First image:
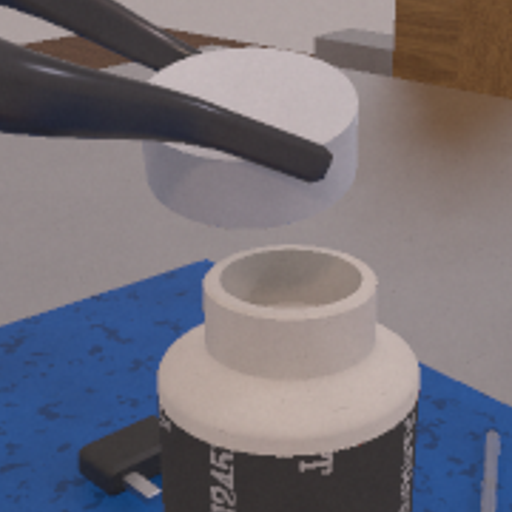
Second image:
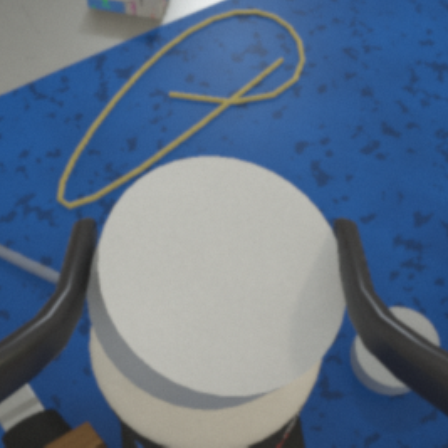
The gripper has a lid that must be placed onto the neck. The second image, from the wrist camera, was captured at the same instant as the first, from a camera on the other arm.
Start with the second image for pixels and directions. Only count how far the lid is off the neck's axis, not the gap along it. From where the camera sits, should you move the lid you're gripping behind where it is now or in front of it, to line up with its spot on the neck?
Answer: Behind
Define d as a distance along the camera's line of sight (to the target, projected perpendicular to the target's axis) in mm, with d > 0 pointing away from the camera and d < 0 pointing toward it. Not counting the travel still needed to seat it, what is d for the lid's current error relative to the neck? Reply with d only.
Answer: -7.5
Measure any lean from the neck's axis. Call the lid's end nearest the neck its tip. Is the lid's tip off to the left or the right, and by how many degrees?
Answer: The left, 15.8°
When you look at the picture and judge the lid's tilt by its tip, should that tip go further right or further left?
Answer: The tip should go further right.
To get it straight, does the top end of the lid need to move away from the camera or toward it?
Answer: Away
